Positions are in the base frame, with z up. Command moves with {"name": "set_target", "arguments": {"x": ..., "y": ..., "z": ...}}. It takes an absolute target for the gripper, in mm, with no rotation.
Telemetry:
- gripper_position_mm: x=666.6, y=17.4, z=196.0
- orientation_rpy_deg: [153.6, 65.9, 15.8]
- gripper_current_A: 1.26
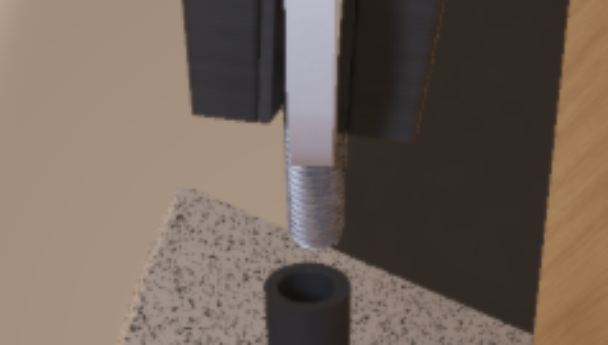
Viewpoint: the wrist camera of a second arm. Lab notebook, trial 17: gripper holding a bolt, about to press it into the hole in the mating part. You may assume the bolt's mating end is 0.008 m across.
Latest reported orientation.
[153.6, 65.9, 15.8]
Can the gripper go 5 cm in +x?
{"name": "set_target", "arguments": {"x": 716.6, "y": 17.4, "z": 196.0}}
